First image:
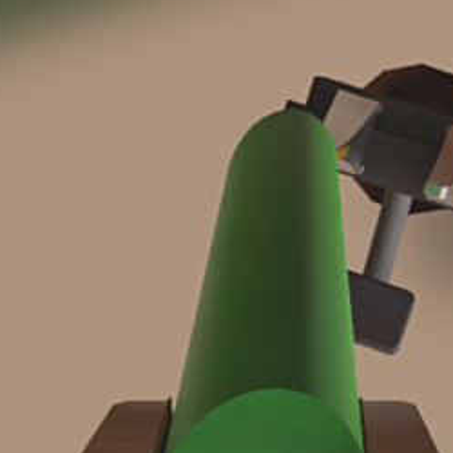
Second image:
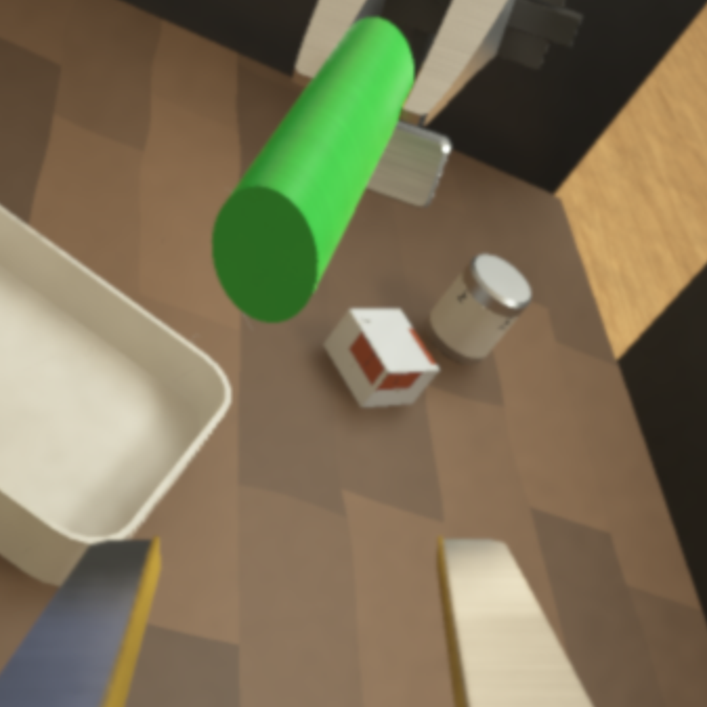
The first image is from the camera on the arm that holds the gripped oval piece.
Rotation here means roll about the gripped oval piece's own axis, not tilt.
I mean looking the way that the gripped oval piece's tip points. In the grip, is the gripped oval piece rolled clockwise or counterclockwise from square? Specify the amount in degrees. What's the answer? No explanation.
16.9 degrees clockwise

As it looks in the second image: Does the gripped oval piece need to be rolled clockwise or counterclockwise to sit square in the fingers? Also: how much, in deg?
16.9 degrees clockwise

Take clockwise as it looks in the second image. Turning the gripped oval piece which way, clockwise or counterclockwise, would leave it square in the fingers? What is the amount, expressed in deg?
16.9 degrees clockwise

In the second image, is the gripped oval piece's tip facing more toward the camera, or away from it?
Toward

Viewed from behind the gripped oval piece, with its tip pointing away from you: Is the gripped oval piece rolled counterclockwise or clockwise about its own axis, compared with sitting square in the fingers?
Clockwise
